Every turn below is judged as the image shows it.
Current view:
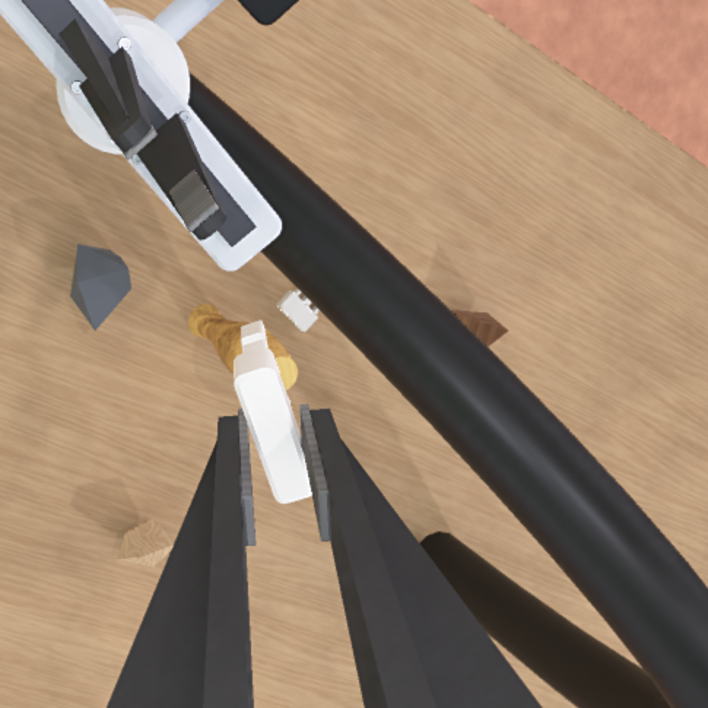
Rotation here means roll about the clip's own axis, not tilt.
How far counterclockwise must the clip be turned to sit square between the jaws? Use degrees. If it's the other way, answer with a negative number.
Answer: -14

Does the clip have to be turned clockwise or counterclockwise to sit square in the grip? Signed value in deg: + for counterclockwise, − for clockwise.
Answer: -14
